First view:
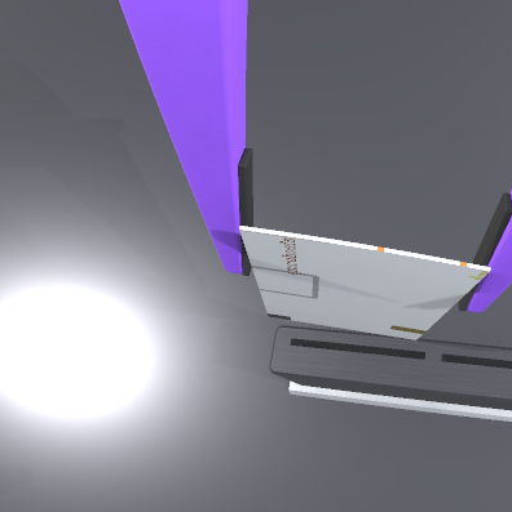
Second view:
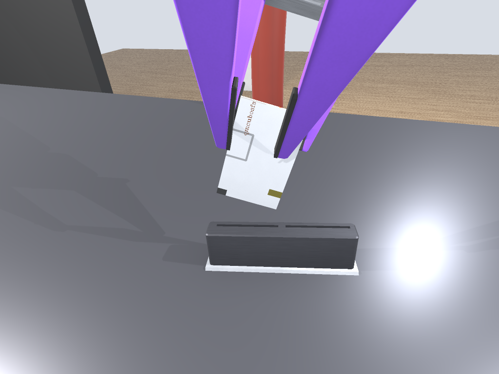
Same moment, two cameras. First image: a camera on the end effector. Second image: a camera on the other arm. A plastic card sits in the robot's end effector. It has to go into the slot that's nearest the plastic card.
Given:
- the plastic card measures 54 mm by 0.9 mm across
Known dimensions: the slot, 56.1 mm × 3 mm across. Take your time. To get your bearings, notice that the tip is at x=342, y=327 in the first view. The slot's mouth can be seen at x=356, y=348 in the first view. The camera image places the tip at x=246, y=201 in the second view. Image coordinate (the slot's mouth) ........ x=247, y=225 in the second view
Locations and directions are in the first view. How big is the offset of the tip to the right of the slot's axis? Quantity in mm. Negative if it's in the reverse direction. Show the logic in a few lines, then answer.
Tip at x=342, y=327, slot at x=356, y=348
Gap along the axis ≈ 24.4 mm
Pushed straight in, it lands at x=357, y=341
Its miss has a component of 2.0 px right
Scale that way ≈ 2.44 px/mm
Offset = 2.0 / 2.44 = 0.8 mm
Final answer: 0.8
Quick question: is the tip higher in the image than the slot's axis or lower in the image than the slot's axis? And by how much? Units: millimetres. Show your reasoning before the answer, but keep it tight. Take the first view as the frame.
Tip at x=342, y=327, slot at x=356, y=348
Gap along the axis ≈ 24.4 mm
Pushed straight in, it lands at x=357, y=341
Its miss has a component of 7.0 px toward the top of the picture
Scale that way ≈ 2.44 px/mm
Offset = 7.0 / 2.44 = 2.9 mm
Final answer: 2.9 mm higher
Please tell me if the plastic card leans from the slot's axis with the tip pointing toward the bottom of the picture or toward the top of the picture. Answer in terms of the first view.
Up
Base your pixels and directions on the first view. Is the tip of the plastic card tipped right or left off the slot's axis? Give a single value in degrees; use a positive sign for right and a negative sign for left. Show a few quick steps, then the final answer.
Tip at x=342, y=327
50 mm back along its center line: x=353, y=291
If it were straight, that would be at x=297, y=285
The difference has a component of 53.7 px right
At about 3.53 px/mm, that's 53.7 / 3.53 = 15.2 mm
Its tail end leans asin(15.2 / 50) = 18° that way, so its tip points left
Final answer: -18
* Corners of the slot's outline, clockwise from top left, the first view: x=291, y=338, x=425, y=352, x=424, y=359, x=290, y=345
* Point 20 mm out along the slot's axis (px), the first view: x=343, y=337
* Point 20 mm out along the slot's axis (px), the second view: x=246, y=207
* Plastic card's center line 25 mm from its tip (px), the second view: x=254, y=176
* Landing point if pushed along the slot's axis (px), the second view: x=247, y=223
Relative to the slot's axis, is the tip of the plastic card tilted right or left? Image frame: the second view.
Left
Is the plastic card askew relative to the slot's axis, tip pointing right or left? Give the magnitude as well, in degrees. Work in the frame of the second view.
18° left
